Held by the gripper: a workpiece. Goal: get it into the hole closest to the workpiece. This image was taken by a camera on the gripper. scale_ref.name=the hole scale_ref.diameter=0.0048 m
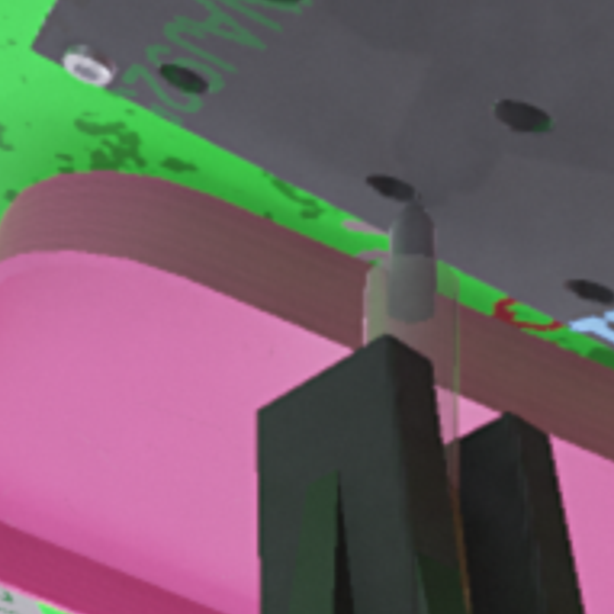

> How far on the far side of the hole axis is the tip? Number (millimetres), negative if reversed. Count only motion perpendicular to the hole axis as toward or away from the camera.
1.8
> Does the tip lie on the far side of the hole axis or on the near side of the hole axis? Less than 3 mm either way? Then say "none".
none
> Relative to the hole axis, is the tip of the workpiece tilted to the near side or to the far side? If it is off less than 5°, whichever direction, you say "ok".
Far side
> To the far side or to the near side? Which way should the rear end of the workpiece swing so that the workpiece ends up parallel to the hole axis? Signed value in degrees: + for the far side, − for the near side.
15
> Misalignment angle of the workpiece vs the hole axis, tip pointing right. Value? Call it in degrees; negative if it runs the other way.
-14
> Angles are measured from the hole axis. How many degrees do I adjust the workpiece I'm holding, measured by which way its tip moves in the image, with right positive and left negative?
14°
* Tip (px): (413, 210)
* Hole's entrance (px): (392, 189)
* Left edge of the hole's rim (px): (367, 180)
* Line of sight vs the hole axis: 67°
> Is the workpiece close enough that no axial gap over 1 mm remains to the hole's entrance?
Yes
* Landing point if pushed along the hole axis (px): (415, 205)
